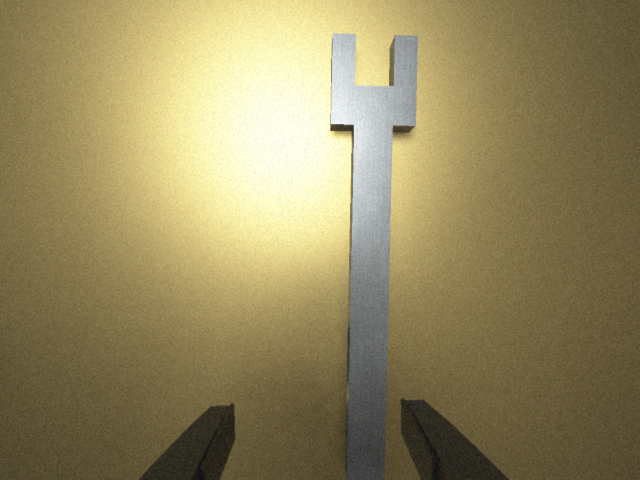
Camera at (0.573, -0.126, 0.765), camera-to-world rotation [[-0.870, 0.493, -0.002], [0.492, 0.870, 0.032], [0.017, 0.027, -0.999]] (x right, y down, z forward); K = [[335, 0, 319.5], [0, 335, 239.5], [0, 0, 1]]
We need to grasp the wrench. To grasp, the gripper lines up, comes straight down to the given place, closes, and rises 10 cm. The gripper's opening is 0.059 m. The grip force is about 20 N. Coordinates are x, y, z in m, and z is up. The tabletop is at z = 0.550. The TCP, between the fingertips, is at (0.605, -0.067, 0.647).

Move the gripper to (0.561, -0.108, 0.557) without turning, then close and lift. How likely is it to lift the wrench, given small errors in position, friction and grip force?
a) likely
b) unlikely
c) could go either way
a

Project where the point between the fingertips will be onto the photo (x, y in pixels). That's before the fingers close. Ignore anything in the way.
(345, 246)

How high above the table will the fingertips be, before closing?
0.007 m
